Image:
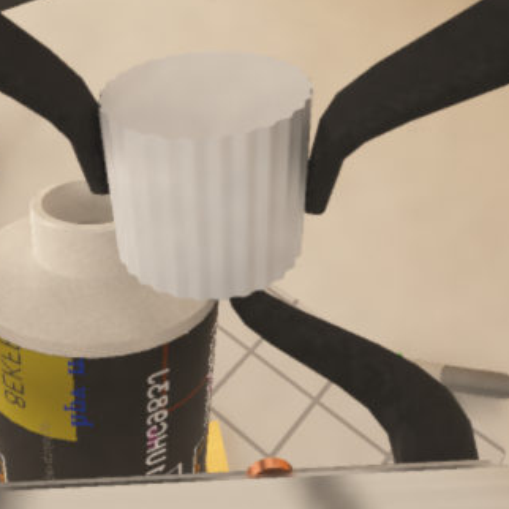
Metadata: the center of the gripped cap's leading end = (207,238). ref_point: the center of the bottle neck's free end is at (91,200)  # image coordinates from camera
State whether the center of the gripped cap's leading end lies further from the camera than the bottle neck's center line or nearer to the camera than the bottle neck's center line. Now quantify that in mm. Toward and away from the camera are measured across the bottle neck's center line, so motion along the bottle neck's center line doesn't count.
nearer, 20.2 mm
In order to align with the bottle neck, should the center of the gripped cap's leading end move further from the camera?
yes
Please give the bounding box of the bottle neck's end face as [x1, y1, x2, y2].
[32, 176, 151, 229]
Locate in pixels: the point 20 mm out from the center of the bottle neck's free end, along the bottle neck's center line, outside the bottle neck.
(88,102)
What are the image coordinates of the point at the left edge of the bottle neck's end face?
(33,199)
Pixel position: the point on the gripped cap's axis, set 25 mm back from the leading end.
(202,98)
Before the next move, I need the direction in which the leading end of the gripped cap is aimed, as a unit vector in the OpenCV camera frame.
[0.11, 0.82, 0.56]
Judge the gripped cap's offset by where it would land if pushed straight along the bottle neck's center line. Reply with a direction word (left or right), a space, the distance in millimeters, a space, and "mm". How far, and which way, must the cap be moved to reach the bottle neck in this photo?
left 20.9 mm
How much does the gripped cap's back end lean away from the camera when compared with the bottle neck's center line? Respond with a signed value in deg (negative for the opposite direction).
-7
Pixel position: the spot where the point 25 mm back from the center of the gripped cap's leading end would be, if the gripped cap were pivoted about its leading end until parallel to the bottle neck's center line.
(217,90)
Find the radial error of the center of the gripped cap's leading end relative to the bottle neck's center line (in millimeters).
29.0 mm
